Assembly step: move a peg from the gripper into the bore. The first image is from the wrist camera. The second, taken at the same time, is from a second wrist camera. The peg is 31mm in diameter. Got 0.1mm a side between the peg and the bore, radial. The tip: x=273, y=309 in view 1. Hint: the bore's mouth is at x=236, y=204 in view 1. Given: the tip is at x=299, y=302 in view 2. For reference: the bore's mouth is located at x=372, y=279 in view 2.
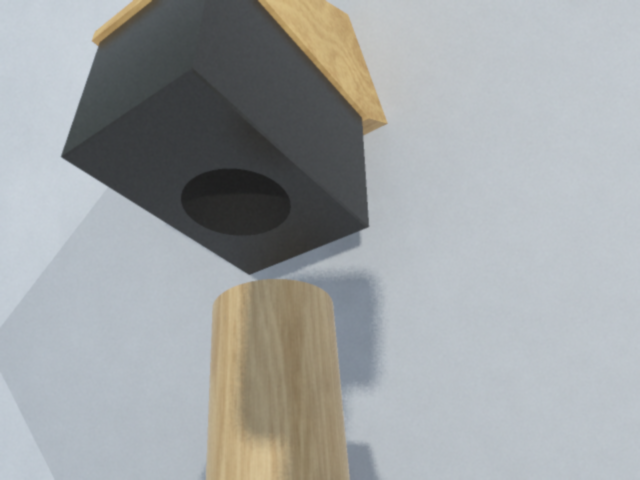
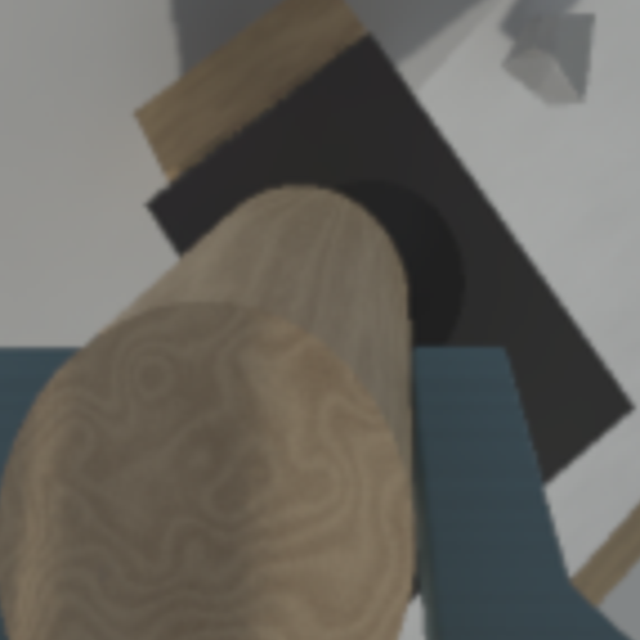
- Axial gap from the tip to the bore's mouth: 32.2 mm
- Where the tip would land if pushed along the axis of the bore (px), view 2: x=302, y=264
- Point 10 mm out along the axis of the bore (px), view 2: x=375, y=290
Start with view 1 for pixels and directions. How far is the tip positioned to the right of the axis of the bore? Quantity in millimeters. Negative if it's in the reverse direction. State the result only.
12.0
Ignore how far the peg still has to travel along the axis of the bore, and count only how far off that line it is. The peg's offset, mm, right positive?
12.0 mm
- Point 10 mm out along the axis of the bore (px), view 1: x=233, y=233
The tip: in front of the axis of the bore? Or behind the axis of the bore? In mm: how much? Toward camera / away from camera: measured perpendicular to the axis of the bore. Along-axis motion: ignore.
Behind, 0.8 mm
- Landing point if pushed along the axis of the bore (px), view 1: x=277, y=209
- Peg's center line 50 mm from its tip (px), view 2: x=260, y=397
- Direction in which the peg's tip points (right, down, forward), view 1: [-0.07, -0.82, 0.56]
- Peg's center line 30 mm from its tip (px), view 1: x=276, y=427
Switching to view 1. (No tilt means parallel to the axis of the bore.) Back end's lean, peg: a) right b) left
a
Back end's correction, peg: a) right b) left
b
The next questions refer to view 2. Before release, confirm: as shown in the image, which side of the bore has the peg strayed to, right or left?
Left
